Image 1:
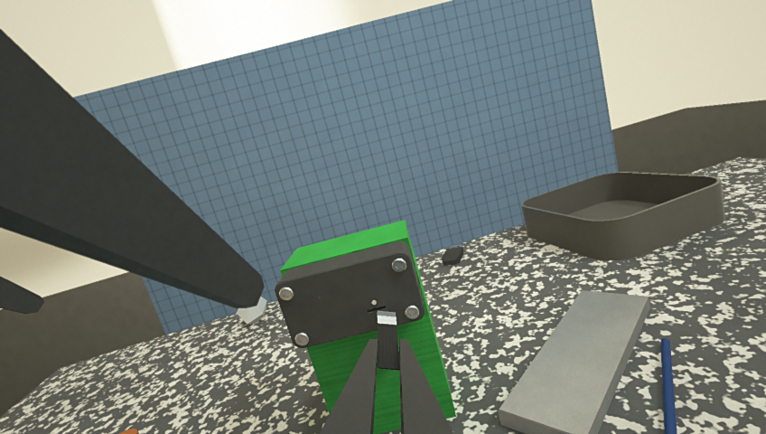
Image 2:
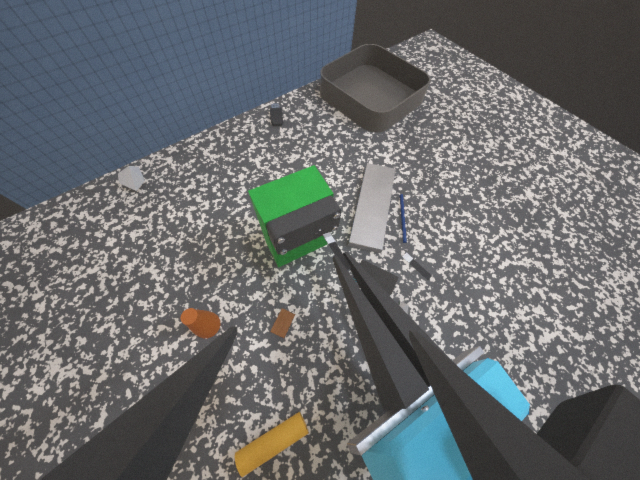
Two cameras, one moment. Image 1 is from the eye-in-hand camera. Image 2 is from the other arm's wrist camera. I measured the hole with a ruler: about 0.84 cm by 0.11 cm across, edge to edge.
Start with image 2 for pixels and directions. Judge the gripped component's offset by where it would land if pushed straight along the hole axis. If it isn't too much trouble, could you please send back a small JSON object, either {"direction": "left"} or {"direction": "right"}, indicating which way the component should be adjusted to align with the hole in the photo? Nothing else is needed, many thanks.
{"direction": "left"}
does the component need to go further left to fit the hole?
yes
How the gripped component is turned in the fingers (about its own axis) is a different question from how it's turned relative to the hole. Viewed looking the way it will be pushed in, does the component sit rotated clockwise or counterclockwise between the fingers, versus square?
clockwise
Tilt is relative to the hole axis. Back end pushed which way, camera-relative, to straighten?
Toward the camera.
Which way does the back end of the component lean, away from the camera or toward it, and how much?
Away from the camera, 4 degrees.
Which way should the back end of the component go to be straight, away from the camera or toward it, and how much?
Toward the camera, 4 degrees.
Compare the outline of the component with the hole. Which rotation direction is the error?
Clockwise
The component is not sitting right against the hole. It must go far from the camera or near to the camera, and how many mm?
Near to the camera, by 1.9 mm.
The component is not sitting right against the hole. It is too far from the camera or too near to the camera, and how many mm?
Too far from the camera, by 1.9 mm.
